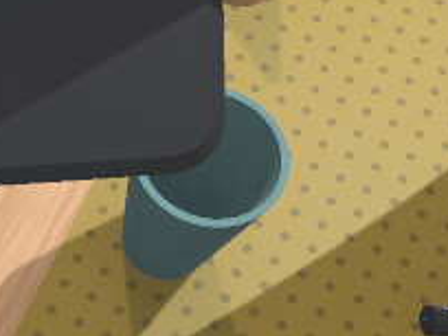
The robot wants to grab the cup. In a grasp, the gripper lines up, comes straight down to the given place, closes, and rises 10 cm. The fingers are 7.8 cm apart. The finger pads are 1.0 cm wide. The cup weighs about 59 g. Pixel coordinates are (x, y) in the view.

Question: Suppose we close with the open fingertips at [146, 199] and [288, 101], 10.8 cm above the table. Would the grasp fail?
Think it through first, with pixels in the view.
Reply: Way in: clear.
Between the pads: nothing. They close 0.5 cm short of it.
Answer: Yes.
